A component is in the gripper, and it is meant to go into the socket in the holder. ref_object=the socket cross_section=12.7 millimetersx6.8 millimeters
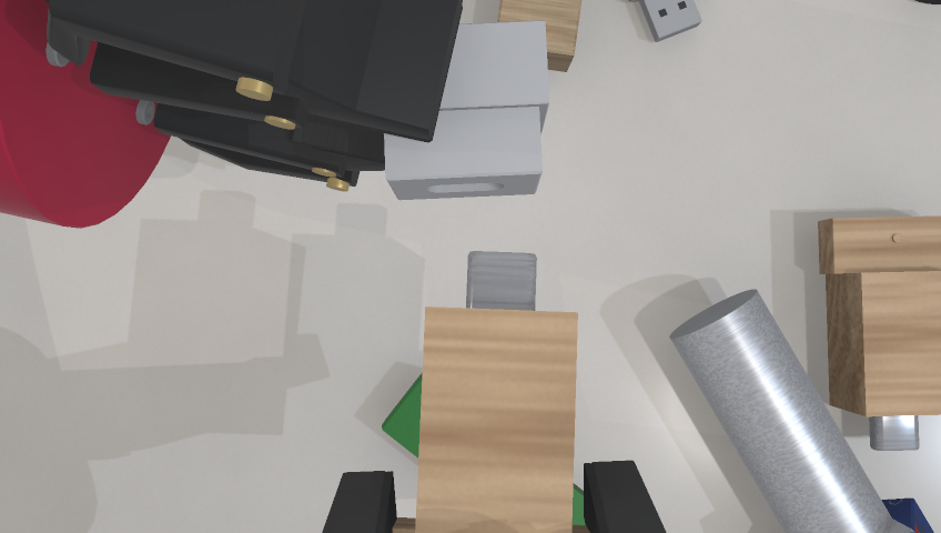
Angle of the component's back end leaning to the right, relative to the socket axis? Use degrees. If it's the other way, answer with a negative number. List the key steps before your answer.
Leading end at [502, 253]
30 mm back along its center line: [495, 440]
If it were straight, that would be at [510, 440]
The difference has a component of 15.3 px to the left
At about 6.26 px/mm, that's 15.3 / 6.26 = 2.4 mm
Its back end leans asin(2.4 / 30) = 5° that way, so its leading end points to the right
So: -5
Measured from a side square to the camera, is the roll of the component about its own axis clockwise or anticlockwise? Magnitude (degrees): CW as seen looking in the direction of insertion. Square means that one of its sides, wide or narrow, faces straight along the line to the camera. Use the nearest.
1 deg clockwise
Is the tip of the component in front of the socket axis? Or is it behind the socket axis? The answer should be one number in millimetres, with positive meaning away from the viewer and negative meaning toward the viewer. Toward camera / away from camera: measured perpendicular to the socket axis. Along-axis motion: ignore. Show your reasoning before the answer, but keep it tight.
Leading end at [502, 253], socket at [465, 187]
Gap along the axis ≈ 11.3 mm
Pushed straight in, it lands at [499, 185]
Its miss has a component of 1.3 px toward the viewer
Scale that way ≈ 1.14 px/mm
Offset = 1.3 / 1.14 = 1.1 mm
So: -1.1
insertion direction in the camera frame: [-0.04, -0.99, 0.10]
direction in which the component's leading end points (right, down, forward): [0.04, -0.99, 0.10]
